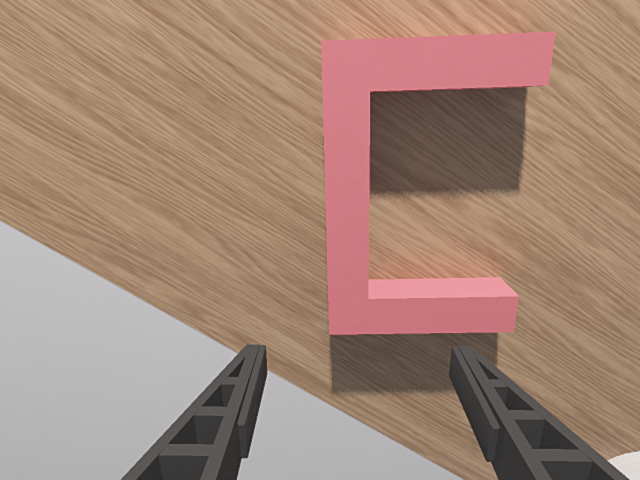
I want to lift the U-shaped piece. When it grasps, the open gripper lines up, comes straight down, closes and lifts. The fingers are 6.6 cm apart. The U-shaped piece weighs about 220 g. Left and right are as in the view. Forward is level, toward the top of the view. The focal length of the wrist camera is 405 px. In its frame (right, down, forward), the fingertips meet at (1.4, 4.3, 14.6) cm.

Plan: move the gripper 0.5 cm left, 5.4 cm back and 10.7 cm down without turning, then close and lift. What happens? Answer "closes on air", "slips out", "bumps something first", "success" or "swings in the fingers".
bumps something first
